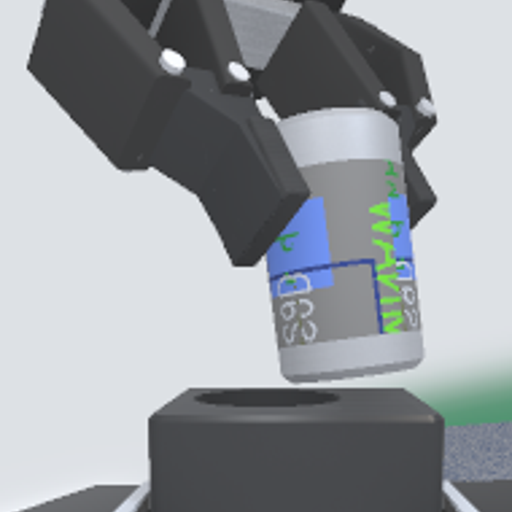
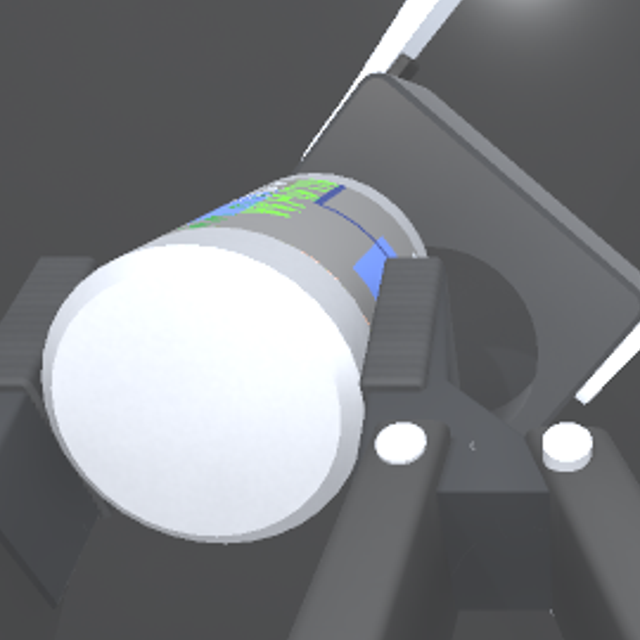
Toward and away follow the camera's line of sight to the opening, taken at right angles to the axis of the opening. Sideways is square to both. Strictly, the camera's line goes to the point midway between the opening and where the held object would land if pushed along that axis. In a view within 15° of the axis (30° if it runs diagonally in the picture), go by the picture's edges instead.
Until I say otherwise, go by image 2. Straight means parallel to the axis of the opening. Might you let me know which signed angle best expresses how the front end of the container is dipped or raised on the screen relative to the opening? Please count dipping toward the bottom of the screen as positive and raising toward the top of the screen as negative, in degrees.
-8°
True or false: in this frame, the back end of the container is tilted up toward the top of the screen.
False
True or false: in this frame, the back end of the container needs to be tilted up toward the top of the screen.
True
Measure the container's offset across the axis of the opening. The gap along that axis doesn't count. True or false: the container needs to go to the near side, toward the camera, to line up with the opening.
True
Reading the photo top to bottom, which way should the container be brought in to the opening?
Toward the bottom
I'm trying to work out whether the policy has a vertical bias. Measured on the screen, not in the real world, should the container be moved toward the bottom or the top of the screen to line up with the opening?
Bottom
